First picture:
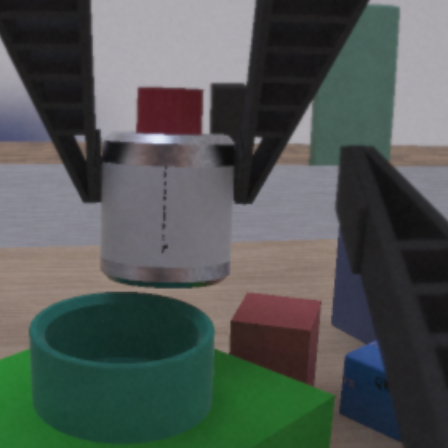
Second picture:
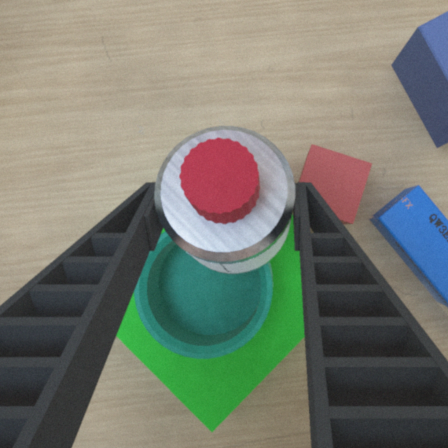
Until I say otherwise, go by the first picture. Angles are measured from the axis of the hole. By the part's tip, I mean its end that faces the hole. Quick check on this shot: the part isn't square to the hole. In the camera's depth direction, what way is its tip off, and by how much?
Toward the camera, 11°
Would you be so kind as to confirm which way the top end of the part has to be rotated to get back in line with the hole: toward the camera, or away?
Toward
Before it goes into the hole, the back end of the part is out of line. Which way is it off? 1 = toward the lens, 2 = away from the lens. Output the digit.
2
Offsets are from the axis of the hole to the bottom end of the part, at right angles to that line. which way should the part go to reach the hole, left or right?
left
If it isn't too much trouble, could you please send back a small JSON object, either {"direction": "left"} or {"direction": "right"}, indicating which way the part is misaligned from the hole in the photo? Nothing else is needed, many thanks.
{"direction": "right"}
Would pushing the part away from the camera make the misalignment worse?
Yes
